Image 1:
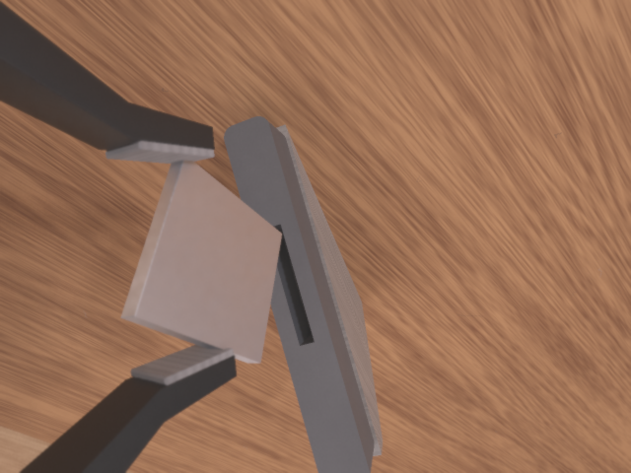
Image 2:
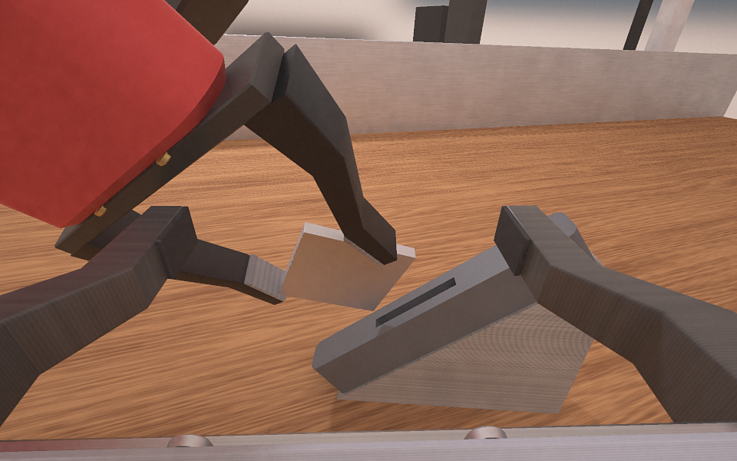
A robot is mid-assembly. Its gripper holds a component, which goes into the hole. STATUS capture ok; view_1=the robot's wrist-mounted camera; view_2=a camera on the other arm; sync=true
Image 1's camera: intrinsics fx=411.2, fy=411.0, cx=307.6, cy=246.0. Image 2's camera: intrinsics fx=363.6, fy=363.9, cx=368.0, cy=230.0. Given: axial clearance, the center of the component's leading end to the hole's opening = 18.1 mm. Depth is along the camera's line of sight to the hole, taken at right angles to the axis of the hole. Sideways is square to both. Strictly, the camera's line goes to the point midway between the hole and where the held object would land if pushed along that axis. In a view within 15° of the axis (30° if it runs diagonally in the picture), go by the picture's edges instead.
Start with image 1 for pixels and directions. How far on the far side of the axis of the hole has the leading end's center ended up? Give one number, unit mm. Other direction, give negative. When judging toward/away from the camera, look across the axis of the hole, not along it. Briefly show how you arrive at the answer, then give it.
Image 1: leading end at (266, 294), hole at (290, 284)
Image 2: leading end at (392, 282), hole at (413, 303)
Let g be the gap along the axis, d the offset away from image 1's camera, and s the offset downward in image 1
s ≈ 0.0 mm
In image 1 it looks 8.5 mm out along the axis: 0.28 g + 0.96 d = 8.5
In image 2 it looks 13.0 mm out along the axis: 0.82 g - 0.54 d - 0.16 s = 13.0
Solving: g = 18.2 mm, d = 3.5 mm
Answer: +3.5
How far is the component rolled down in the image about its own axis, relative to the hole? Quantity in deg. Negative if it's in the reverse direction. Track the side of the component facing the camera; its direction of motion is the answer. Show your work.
Across its leading end, its midline runs from (254, 363) to (276, 235)
Matched to the hole, that would run from (267, 361) to (265, 238)
So it's rolled about 13° down in the image
Answer: +13
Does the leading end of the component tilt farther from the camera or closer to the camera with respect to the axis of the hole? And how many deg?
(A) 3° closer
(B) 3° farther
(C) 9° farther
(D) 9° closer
D
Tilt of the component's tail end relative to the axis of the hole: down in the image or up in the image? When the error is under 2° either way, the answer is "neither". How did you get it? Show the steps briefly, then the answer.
Leading end at (266, 294)
30 mm back along its center line: (202, 257)
If it were straight, that would be at (229, 309)
The difference has a component of 60.2 px up in the image
At about 3.73 px/mm, that's 60.2 / 3.73 = 16.1 mm
Its tail end leans asin(16.1 / 30) = 32° that way, so its leading end points down in the image
Answer: Up
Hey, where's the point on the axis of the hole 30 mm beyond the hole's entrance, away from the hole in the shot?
(263, 295)
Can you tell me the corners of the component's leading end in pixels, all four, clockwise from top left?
(270, 236), (282, 233), (261, 363), (247, 363)
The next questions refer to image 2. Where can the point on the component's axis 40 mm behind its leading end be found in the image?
(305, 264)
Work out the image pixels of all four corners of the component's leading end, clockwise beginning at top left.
(414, 248), (416, 258), (373, 311), (373, 302)
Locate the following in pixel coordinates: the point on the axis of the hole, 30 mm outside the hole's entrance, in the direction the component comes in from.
(376, 260)
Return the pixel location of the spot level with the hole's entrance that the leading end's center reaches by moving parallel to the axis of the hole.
(414, 307)
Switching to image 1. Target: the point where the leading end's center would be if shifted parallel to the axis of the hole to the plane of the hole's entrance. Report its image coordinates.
(281, 288)
